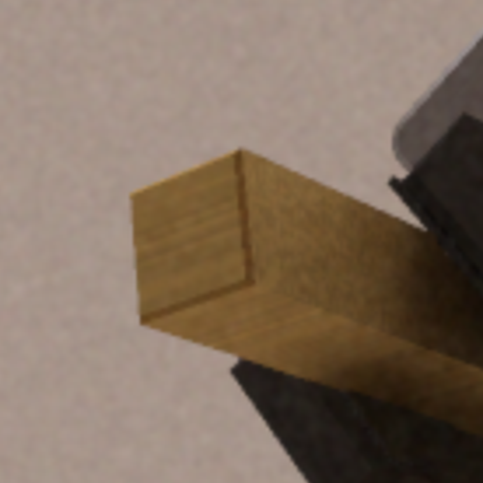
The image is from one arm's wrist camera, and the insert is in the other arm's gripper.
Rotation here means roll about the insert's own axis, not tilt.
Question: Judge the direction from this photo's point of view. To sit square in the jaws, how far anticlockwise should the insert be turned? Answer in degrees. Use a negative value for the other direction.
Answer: 30.8
